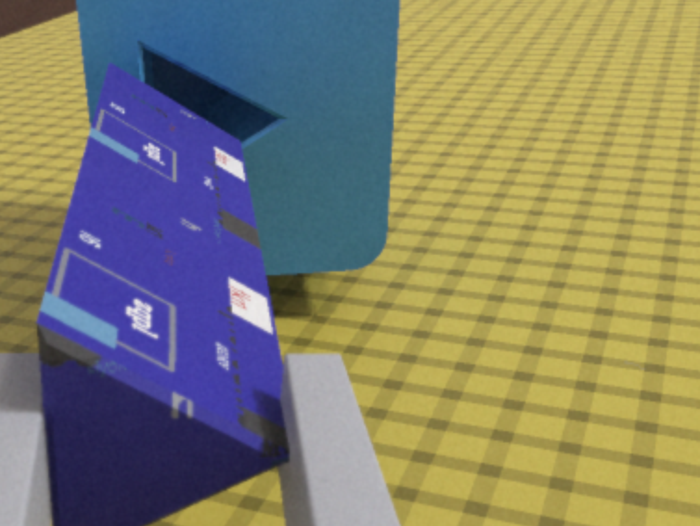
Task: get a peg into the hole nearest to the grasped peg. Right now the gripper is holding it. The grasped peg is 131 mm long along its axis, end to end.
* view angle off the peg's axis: 16°
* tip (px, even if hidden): (154, 139)

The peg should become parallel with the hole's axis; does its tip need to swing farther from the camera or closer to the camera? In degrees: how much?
0°
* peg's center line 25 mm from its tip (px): (152, 173)

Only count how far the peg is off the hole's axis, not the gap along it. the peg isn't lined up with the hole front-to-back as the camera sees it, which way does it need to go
forward, toward the camera

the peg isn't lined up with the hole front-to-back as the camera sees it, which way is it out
back, away from the camera

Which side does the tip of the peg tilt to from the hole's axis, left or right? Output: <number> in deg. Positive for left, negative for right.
0
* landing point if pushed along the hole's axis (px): (154, 136)

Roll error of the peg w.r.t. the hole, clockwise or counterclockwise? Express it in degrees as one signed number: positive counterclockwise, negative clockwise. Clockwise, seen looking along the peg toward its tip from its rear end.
-4
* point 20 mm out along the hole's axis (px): (193, 150)
